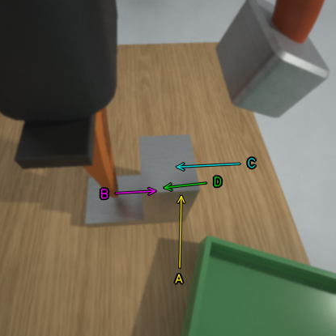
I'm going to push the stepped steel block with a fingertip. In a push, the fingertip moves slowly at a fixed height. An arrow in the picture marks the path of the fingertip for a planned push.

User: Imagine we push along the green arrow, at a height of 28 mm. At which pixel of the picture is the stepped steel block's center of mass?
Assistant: (153, 188)

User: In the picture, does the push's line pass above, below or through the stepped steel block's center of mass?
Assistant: Through it

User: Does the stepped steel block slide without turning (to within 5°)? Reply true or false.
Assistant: true
